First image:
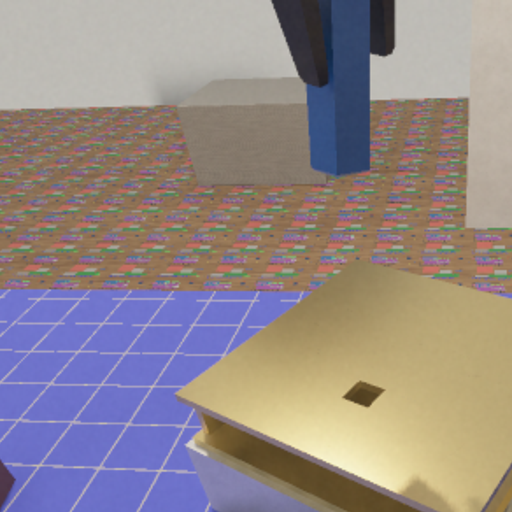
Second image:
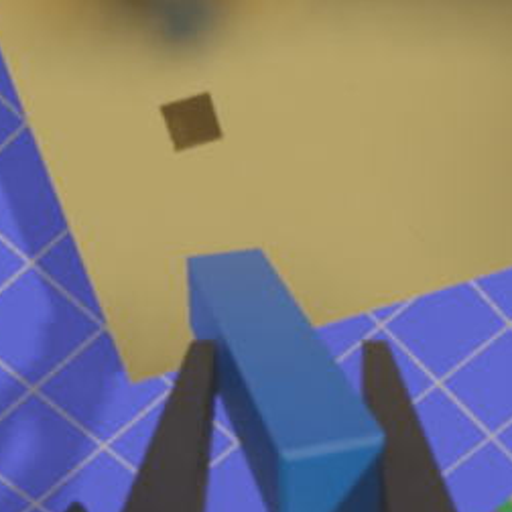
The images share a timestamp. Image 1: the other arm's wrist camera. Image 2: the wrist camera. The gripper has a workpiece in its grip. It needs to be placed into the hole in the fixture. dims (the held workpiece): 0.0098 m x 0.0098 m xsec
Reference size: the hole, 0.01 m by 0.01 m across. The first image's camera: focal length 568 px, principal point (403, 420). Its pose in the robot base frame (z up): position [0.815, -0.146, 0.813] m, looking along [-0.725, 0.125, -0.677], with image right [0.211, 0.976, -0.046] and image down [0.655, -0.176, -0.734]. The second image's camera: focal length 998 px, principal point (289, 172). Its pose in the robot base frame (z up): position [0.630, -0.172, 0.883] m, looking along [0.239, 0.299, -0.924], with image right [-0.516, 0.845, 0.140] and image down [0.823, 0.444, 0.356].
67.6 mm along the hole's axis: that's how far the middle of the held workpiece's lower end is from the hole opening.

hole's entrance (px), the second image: (191, 122)
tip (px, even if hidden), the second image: (223, 284)

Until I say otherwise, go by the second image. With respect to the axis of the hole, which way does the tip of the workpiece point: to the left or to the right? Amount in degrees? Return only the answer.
8.3° left

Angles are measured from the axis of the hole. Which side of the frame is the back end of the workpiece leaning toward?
Right

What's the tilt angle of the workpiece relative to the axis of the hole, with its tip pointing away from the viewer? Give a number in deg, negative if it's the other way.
1.1
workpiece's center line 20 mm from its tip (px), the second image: (262, 358)
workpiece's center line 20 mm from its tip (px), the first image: (337, 71)

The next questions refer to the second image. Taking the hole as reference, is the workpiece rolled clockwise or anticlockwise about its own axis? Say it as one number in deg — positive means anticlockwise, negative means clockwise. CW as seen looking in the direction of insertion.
-14.8
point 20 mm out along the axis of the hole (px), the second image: (197, 157)
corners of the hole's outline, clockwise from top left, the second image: (158, 105), (209, 91), (223, 138), (174, 152)
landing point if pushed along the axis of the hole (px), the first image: (366, 393)
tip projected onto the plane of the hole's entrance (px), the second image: (196, 123)
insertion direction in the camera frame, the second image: [-0.14, -0.36, 0.92]
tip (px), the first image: (340, 171)
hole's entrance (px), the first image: (363, 393)
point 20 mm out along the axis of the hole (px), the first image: (357, 340)

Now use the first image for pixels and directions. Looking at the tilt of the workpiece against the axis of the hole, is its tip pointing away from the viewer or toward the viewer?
toward

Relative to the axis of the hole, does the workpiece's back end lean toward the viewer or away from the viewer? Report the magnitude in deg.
6.5° away
